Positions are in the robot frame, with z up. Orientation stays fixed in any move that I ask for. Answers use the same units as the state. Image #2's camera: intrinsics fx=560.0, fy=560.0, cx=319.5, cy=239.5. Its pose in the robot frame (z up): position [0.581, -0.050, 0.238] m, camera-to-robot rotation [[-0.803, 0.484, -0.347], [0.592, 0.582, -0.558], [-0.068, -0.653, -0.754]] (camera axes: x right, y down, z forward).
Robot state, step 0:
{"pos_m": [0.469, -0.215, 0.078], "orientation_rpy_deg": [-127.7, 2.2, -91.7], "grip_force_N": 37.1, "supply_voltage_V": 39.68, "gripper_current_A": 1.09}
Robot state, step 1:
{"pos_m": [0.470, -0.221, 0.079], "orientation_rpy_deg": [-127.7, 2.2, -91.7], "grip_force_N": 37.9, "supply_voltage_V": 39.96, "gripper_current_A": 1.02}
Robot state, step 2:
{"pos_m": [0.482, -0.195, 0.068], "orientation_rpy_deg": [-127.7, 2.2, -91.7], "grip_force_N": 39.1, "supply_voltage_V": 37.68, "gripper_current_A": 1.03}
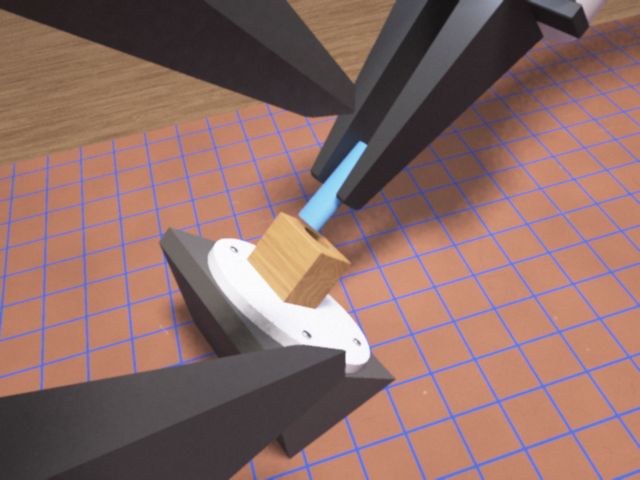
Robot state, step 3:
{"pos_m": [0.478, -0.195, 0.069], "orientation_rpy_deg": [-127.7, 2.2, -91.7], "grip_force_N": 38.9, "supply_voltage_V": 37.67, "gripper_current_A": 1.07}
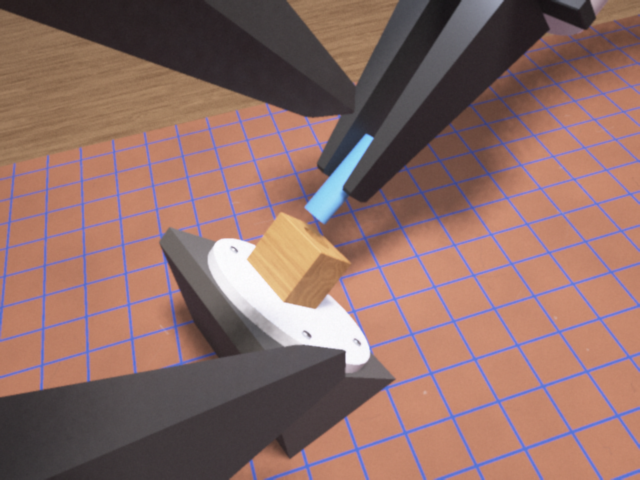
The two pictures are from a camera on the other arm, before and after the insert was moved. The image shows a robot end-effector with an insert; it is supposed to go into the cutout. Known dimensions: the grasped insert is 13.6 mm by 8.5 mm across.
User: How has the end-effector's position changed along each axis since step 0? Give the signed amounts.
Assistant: [0.009, 0.020, -0.009]

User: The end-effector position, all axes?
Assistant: [0.478, -0.195, 0.069]

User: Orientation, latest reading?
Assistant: [-127.7, 2.2, -91.7]
